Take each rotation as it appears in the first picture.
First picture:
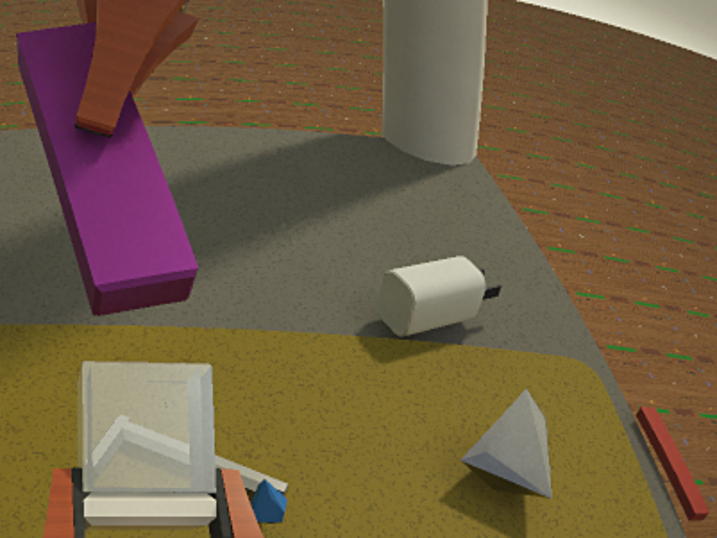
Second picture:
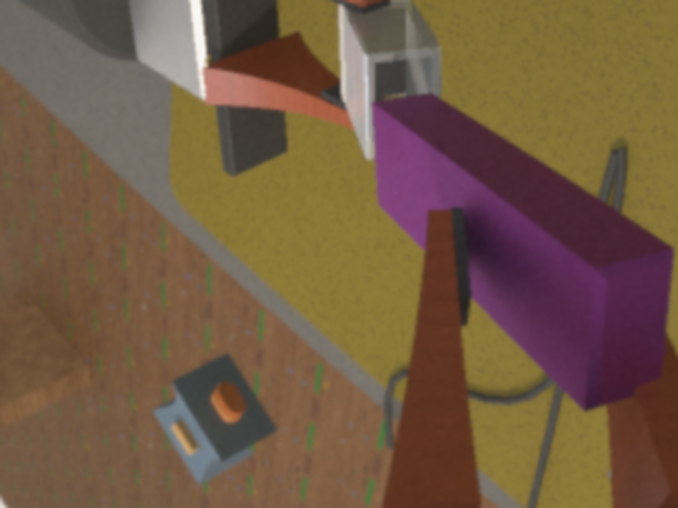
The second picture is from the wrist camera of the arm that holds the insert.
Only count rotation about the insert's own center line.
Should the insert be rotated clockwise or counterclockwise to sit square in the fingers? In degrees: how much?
2.0° counterclockwise
